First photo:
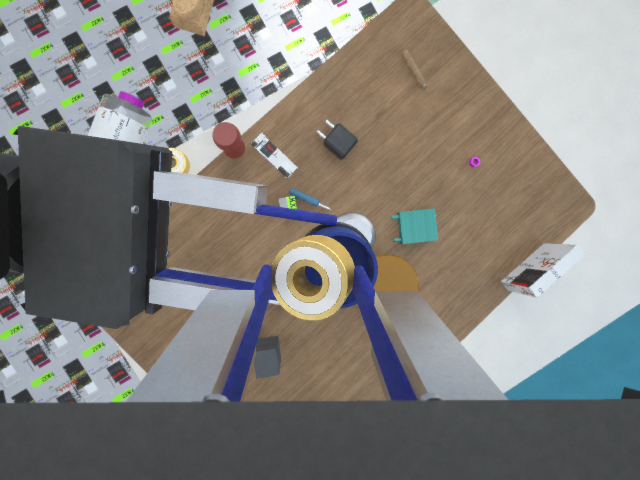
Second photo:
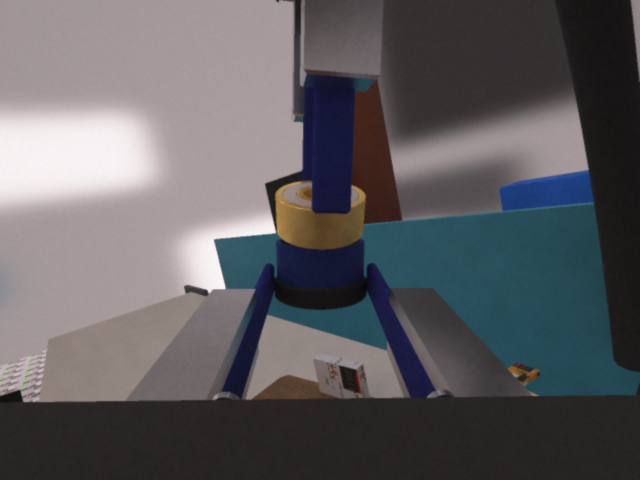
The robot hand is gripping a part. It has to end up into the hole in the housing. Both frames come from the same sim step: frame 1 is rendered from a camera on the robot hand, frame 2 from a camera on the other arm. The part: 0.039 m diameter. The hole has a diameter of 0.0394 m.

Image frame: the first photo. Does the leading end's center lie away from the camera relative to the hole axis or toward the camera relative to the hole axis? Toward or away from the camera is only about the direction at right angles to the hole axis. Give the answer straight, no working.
Toward
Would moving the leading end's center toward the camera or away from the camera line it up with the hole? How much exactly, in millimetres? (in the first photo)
Away, 4.1 mm
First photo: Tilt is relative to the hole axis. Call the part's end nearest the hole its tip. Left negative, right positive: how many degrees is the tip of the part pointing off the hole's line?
19°
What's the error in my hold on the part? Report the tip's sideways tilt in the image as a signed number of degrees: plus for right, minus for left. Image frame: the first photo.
19°
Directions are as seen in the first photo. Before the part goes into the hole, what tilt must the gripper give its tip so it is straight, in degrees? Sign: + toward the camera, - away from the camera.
+6°
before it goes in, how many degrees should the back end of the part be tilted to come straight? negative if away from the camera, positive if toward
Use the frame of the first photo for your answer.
-6°
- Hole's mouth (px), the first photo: [338, 271]
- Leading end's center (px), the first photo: [318, 272]
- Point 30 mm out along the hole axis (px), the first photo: [344, 291]
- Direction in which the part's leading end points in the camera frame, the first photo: [0.30, -0.17, 0.94]
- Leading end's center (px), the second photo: [319, 228]
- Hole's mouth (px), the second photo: [320, 240]
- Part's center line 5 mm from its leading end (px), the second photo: [320, 218]
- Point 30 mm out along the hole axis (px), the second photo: [319, 178]
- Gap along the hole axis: 7.0 mm
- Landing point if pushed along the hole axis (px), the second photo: [319, 243]
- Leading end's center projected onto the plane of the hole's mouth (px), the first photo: [317, 268]
